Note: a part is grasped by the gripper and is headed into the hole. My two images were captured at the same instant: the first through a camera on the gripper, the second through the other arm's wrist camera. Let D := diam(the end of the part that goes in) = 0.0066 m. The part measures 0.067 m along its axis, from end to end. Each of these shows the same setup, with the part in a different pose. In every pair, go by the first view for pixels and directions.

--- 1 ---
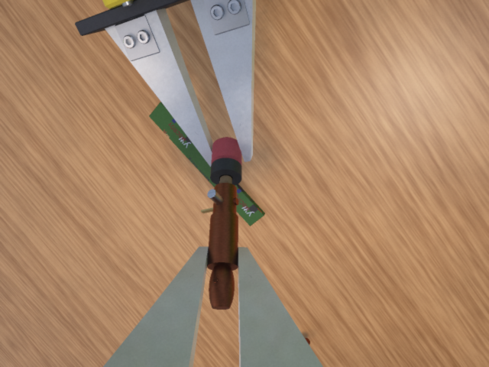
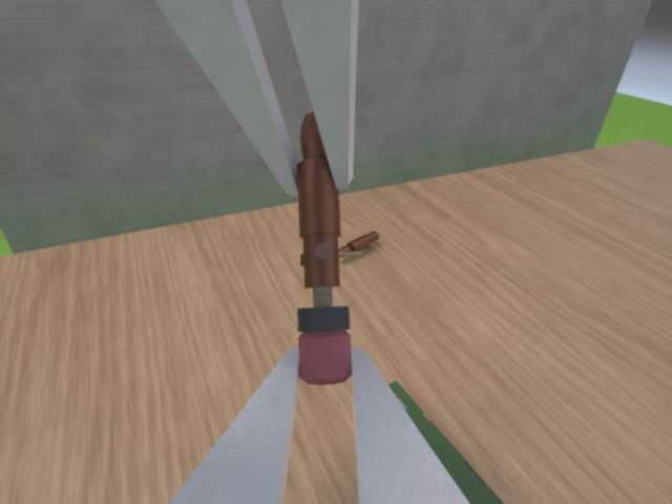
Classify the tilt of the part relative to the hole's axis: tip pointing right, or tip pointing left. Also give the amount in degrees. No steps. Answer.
0.0 degrees
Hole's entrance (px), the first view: (226, 178)

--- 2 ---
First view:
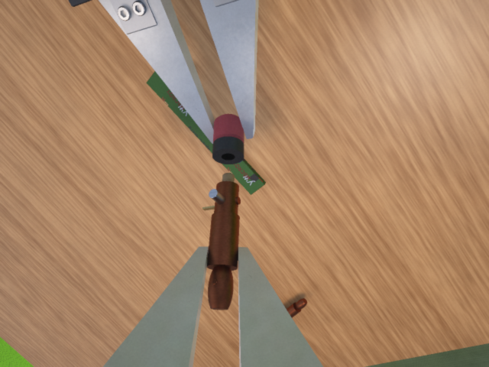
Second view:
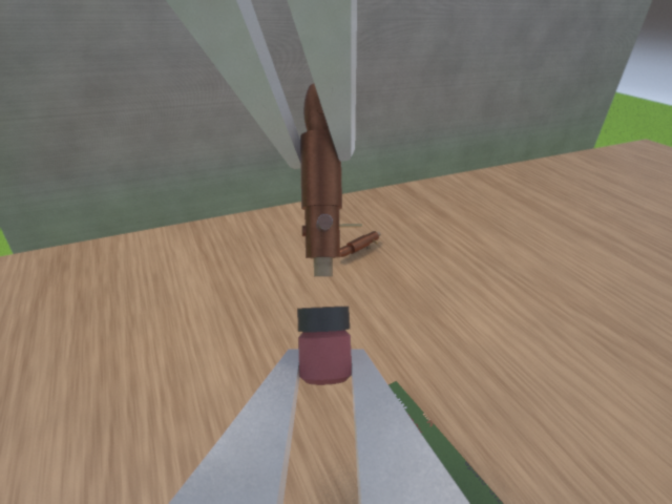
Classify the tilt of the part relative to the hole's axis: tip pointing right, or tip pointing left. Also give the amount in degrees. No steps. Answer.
2.3 degrees right
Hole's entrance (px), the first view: (228, 156)

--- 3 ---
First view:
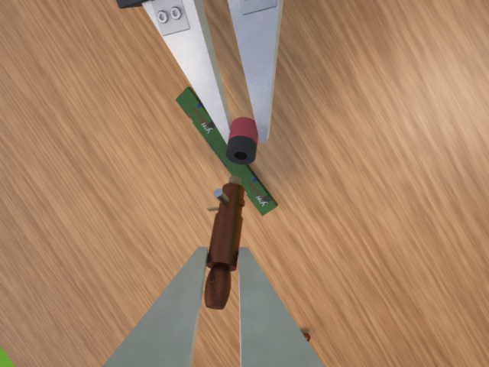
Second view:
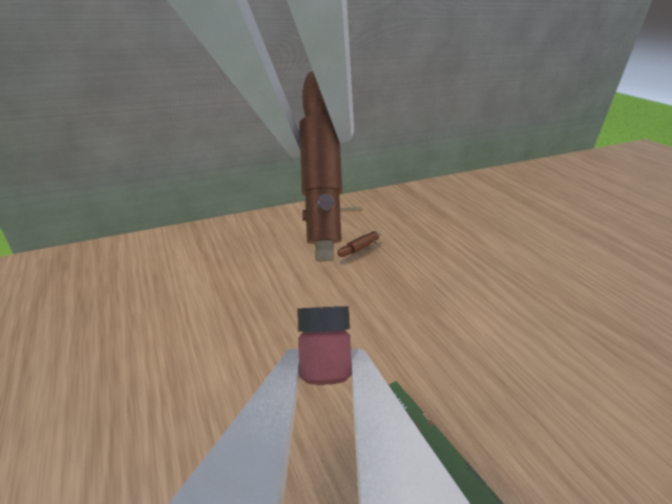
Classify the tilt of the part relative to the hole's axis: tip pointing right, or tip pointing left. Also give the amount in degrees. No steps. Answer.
0.0 degrees
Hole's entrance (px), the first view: (240, 155)
